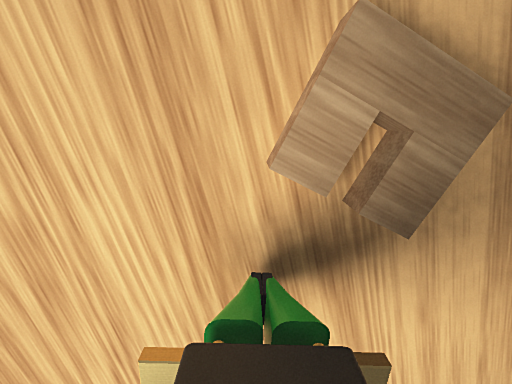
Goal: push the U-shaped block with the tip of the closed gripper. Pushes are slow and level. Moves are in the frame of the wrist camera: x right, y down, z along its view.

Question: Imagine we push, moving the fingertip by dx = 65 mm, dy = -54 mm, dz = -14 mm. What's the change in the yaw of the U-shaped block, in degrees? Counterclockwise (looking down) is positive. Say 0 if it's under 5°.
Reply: 27

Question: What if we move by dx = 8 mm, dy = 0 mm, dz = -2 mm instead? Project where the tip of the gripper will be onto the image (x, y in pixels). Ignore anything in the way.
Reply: [275, 286]

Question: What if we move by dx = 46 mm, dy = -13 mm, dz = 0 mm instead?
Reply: [343, 261]

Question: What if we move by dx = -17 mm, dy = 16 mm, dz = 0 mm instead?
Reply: [230, 314]

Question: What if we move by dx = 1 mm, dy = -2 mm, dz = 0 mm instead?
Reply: [261, 282]

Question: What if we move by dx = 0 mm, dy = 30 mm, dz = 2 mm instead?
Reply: [260, 337]
